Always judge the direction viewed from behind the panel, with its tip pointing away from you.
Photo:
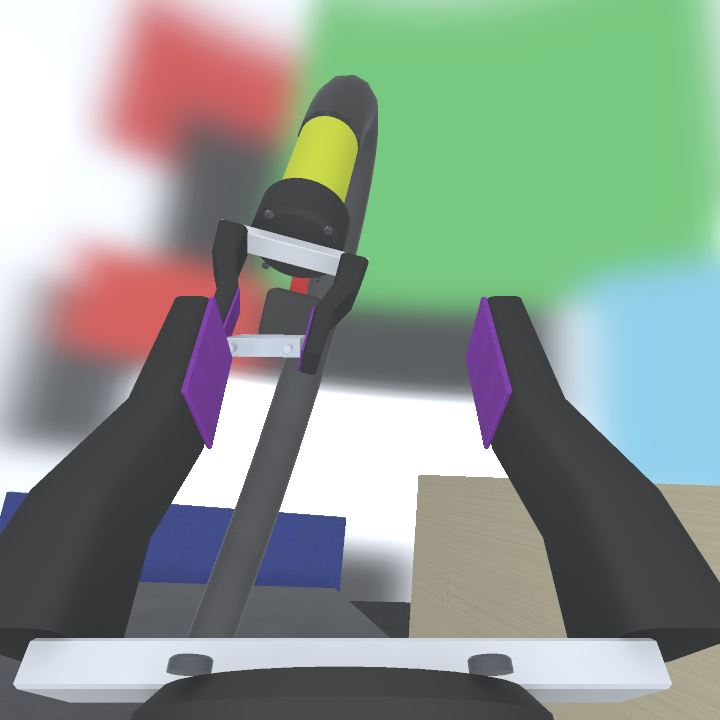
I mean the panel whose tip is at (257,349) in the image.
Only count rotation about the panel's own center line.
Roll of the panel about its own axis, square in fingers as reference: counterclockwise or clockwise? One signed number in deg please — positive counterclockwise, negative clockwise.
-13
